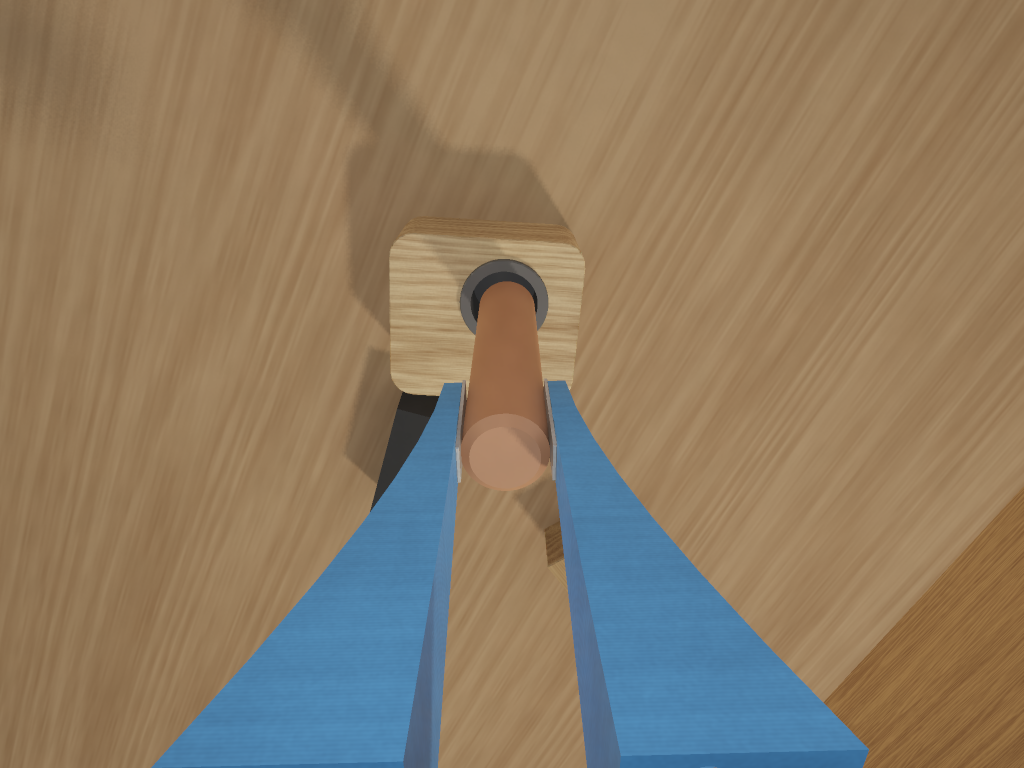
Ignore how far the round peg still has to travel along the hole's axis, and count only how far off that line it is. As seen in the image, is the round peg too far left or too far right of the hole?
Too far right
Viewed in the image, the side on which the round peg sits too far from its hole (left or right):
Right
